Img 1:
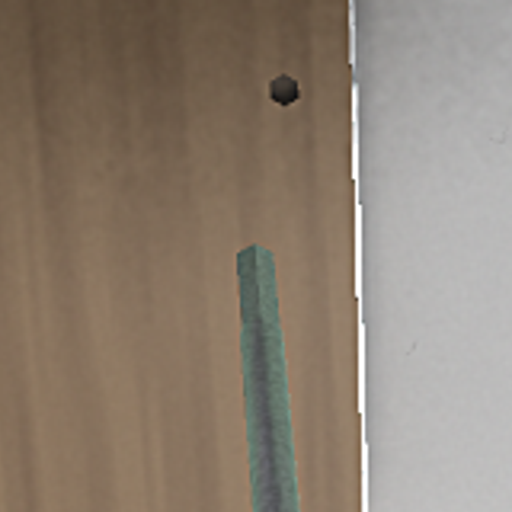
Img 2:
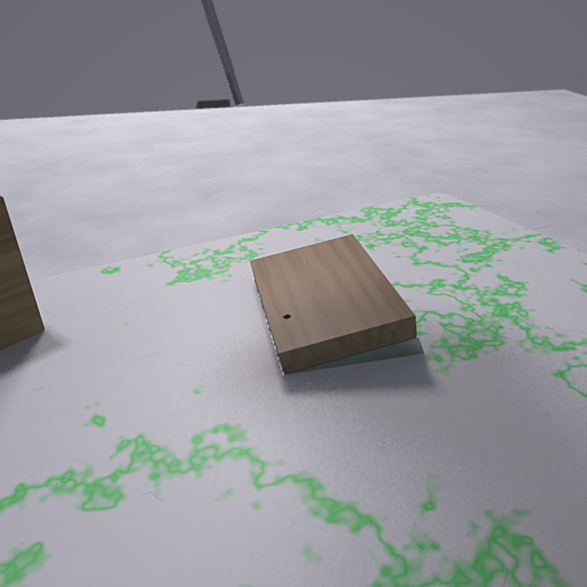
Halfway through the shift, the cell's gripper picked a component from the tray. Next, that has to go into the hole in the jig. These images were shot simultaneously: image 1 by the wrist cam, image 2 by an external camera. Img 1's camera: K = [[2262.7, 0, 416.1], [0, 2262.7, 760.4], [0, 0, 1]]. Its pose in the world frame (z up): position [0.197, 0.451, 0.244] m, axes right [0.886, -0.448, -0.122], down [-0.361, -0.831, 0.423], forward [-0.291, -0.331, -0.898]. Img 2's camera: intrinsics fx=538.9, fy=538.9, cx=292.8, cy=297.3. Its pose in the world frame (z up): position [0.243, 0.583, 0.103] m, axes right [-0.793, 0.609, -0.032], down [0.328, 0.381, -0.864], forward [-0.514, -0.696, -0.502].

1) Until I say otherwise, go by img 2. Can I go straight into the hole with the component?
No. Swing the component's tail end 5 degrees to the right and 21 degrees toward the viewer, pivoting on its tip. Shift the component 0.5 mm toward the viewer. Then guide it straight in.
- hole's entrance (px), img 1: [284, 90]
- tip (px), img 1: [255, 260]
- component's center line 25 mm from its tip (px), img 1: [272, 462]
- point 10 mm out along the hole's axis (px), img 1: [282, 105]
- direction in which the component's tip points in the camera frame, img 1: [-0.10, -0.72, 0.69]
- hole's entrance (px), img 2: [287, 316]
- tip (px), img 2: [240, 105]
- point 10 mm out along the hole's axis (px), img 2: [282, 295]
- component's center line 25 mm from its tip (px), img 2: [214, 24]
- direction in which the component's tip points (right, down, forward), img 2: [0.30, 0.94, 0.18]
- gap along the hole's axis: 81.4 mm
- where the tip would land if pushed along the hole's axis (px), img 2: [287, 315]
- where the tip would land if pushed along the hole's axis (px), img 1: [281, 95]
